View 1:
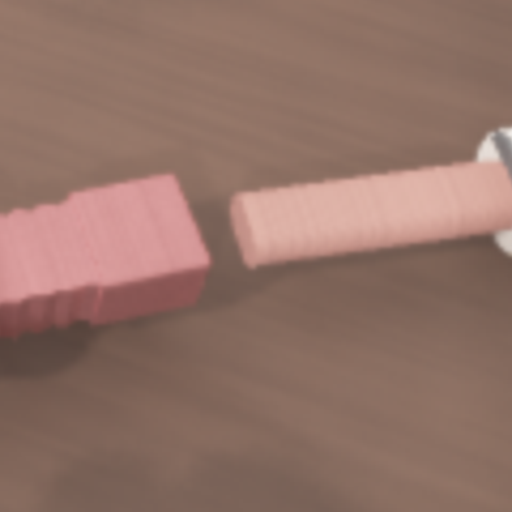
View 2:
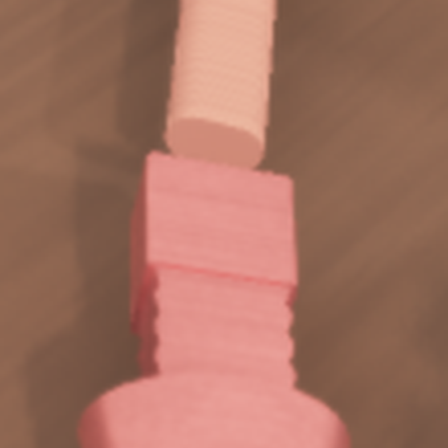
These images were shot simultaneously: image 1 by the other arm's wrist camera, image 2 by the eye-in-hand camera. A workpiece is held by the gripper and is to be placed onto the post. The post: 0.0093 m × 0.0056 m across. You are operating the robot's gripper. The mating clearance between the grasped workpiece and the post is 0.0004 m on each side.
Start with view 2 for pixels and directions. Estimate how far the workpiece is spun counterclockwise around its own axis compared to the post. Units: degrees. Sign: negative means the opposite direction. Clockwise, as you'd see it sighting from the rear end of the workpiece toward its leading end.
0
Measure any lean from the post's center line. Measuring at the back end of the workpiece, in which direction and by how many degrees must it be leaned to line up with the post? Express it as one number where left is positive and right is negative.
+5°
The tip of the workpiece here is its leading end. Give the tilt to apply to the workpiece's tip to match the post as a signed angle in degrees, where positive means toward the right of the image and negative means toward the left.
+5°
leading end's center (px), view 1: (185, 238)
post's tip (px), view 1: (242, 230)
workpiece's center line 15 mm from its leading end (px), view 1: (66, 263)
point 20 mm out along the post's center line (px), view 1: (80, 252)
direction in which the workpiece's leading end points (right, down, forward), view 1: [0.96, -0.20, 0.17]
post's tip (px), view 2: (214, 145)
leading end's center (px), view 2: (210, 200)
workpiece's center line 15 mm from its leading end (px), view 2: (213, 325)
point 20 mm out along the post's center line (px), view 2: (198, 306)
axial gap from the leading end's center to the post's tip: 7.1 mm
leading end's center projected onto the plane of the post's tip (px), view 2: (215, 145)
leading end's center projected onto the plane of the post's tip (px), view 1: (243, 230)
